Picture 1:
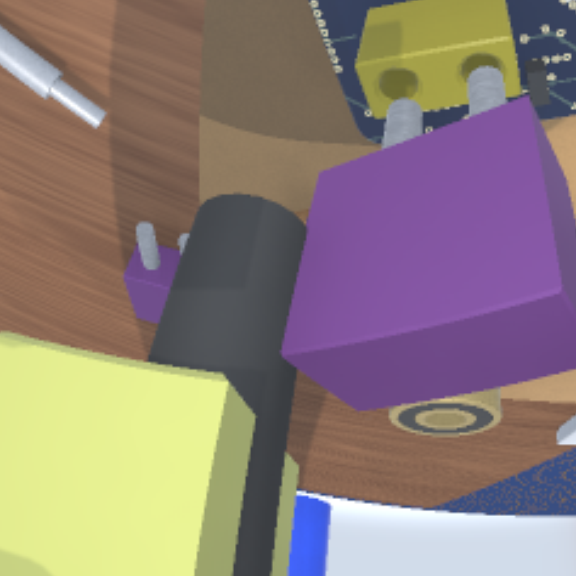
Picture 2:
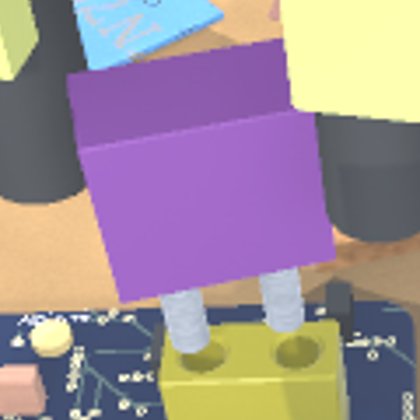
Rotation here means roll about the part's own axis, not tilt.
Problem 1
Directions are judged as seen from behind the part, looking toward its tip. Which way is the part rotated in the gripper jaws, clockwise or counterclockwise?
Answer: counterclockwise

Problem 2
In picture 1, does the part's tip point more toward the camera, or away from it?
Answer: away

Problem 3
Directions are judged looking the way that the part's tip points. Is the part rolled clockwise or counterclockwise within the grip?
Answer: counterclockwise
